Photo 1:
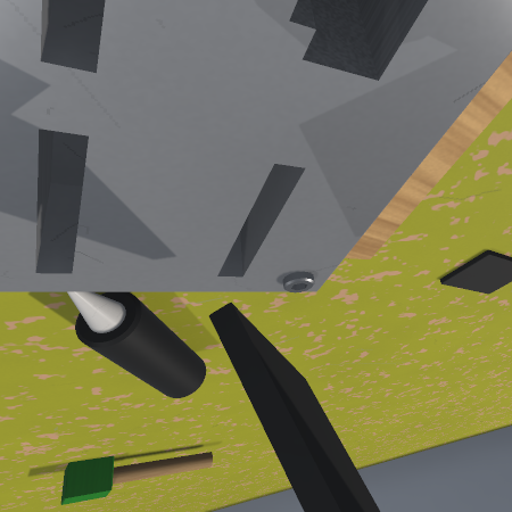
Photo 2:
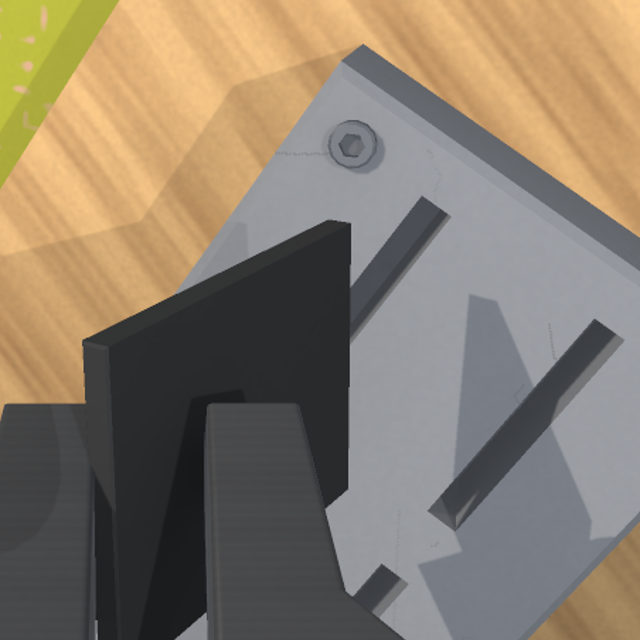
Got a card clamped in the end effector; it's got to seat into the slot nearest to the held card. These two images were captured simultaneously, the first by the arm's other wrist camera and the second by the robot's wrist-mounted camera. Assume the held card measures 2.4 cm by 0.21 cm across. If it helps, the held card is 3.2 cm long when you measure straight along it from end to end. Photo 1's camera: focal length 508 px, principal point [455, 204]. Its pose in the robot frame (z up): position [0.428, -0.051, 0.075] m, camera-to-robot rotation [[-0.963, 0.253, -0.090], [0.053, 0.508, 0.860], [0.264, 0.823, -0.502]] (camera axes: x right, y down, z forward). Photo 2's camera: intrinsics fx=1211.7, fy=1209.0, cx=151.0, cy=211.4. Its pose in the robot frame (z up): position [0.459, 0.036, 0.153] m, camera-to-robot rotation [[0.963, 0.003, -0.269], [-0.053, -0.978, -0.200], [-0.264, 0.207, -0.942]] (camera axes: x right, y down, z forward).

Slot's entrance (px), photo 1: [256, 228]
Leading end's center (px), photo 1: [265, 351]
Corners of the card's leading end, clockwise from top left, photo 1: [207, 314], [230, 300], [305, 377], [290, 387]
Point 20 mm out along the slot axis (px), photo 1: [269, 393]
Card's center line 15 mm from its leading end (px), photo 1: [332, 477]
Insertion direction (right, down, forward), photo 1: [-0.26, -0.82, 0.50]
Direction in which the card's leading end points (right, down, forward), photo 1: [-0.60, -0.65, 0.47]
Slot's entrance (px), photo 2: [356, 308]
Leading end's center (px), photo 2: [339, 356]
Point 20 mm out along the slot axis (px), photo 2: [331, 377]
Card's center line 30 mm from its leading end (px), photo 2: [121, 505]
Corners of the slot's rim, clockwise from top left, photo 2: [421, 195], [451, 216], [295, 413], [268, 393]
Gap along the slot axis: 16 mm
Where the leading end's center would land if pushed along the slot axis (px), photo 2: [358, 305]
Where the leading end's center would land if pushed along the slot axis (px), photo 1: [256, 229]

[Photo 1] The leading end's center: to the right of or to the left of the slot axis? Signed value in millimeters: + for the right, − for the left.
0

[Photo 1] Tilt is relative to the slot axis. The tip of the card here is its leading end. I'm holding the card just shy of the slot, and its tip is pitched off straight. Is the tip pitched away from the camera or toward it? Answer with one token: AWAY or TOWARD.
AWAY

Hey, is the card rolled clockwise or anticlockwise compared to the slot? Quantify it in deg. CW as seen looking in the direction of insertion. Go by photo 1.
Anticlockwise, 34.0°

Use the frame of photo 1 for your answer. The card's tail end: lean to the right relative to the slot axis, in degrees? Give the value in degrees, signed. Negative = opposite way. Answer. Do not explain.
19.4

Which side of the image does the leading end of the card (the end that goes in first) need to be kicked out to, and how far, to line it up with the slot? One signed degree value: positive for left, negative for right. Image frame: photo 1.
-19.4°
